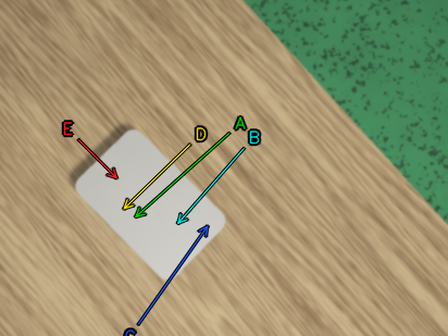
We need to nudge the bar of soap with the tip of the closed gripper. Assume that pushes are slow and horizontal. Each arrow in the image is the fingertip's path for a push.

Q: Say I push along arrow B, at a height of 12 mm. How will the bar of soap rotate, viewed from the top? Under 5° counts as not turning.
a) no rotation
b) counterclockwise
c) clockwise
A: c
